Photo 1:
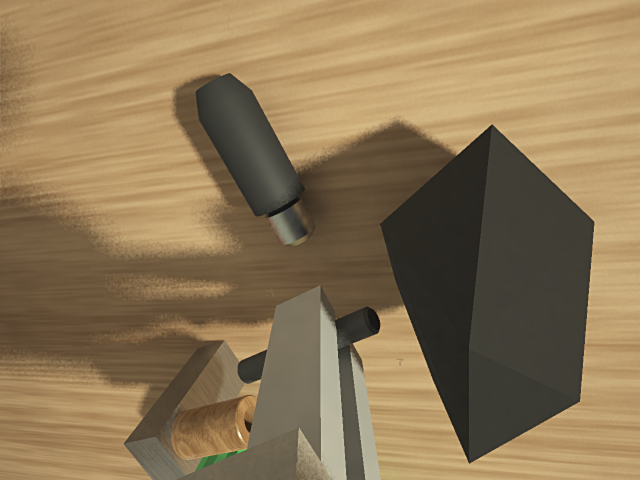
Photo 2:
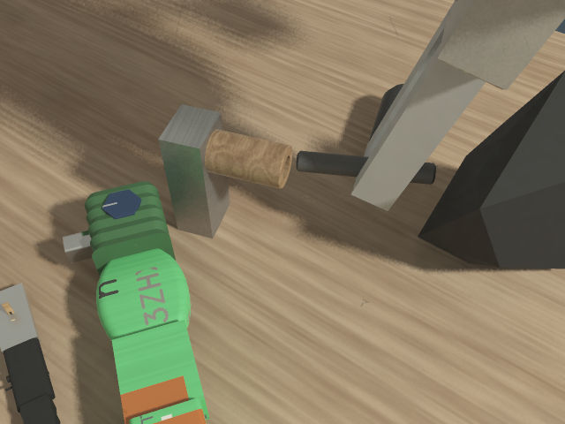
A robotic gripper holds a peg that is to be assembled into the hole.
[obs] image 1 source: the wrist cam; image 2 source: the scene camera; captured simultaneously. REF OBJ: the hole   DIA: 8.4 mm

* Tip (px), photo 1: (244, 372)
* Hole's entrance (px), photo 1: (252, 420)
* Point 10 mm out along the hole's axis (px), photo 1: (278, 414)
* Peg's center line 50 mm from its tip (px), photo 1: (371, 320)
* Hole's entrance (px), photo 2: (286, 167)
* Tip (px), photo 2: (297, 160)
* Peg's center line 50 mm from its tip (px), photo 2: (432, 173)
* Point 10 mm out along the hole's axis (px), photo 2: (313, 173)
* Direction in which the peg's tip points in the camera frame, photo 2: [-0.98, -0.11, 0.14]
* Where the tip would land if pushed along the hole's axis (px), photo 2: (295, 160)
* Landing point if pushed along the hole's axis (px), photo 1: (243, 372)

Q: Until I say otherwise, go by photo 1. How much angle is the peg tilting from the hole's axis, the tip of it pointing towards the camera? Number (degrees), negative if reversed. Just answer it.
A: -6.3

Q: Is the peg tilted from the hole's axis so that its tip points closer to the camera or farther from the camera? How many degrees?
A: Farther, 6.3°

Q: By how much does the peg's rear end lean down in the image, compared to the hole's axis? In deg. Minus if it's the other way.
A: -4.6

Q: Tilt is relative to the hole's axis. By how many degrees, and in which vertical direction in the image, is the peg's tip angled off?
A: 4.6° down
